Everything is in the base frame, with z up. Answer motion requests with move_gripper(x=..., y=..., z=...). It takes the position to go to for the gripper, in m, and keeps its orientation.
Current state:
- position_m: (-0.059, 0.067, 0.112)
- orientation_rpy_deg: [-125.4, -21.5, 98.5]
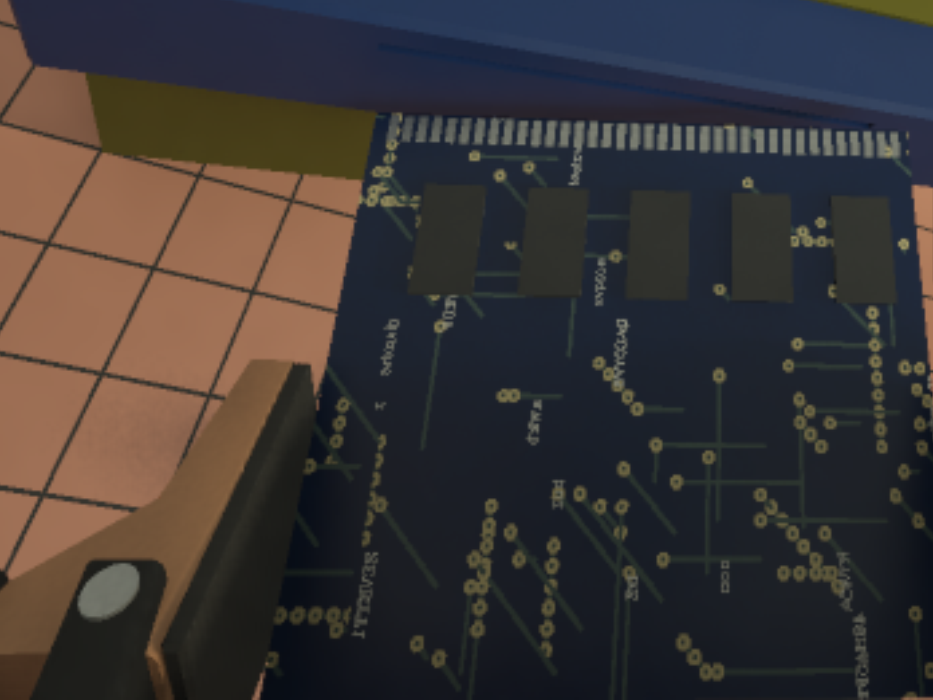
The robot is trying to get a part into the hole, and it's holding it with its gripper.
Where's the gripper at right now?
(-0.059, 0.067, 0.112)
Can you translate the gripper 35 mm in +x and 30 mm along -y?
move_gripper(x=-0.024, y=0.037, z=0.112)
